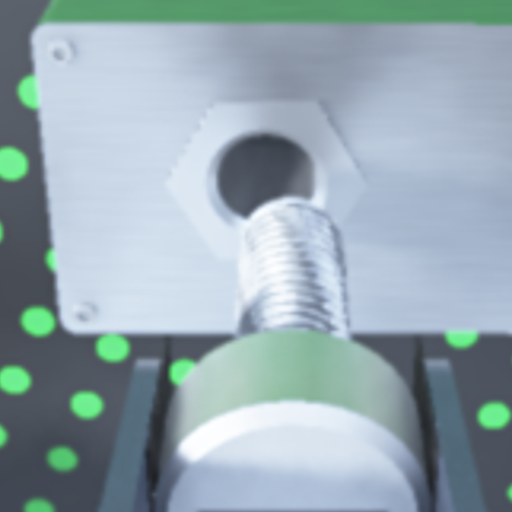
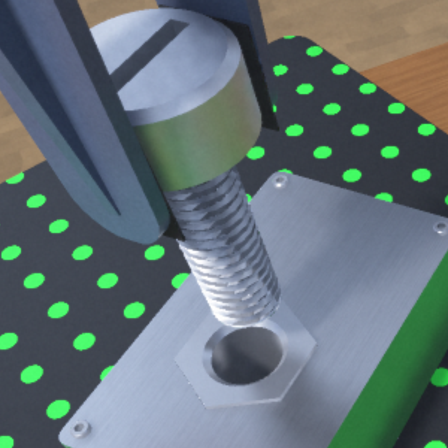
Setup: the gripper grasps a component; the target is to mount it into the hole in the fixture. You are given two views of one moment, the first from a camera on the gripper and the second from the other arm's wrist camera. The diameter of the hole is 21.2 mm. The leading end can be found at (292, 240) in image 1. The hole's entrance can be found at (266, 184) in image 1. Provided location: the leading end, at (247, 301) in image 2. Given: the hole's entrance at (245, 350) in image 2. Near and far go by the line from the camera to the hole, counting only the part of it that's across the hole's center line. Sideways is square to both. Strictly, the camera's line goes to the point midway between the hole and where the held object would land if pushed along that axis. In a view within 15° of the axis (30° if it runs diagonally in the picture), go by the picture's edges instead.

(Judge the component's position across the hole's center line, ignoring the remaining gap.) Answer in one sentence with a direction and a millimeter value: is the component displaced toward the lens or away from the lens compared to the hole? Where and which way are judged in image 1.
It is displaced 3.0 mm away from the lens.
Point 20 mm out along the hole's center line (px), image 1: (264, 233)
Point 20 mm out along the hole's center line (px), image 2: (224, 307)
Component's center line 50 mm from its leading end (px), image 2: (186, 158)
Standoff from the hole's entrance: 17.6 mm
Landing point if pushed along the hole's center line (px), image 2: (263, 340)
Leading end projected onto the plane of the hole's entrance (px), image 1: (292, 197)
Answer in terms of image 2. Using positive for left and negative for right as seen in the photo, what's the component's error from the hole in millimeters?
-6.1 mm
